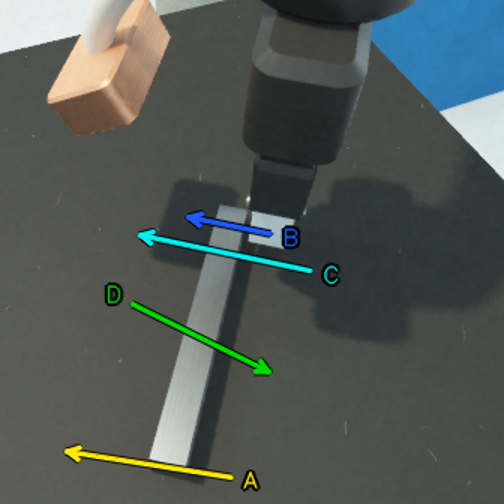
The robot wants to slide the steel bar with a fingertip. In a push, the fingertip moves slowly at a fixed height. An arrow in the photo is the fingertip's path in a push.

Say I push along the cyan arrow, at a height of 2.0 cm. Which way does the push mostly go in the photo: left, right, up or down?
left

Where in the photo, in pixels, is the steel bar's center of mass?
[204, 328]

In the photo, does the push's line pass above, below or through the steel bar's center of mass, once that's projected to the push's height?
Above it

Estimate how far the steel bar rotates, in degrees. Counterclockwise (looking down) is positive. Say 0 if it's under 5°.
43
